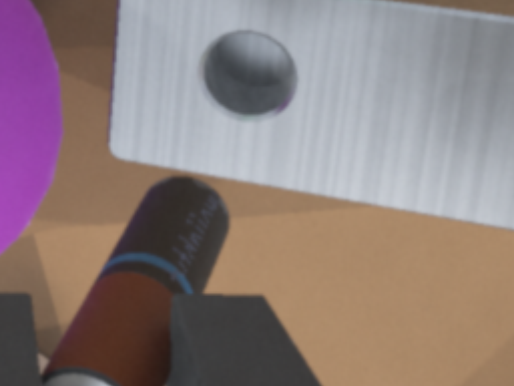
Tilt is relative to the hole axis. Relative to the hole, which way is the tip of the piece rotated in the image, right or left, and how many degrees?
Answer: Right, 2 degrees
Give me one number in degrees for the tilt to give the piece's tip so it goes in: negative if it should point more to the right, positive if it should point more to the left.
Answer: +2°
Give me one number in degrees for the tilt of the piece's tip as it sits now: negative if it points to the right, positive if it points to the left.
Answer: -2°
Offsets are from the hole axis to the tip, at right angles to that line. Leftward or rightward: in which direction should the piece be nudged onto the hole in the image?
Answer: Rightward
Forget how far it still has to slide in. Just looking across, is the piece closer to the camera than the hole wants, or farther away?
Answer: farther away
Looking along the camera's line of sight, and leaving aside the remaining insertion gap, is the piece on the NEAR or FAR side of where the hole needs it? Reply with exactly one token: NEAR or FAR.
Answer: FAR
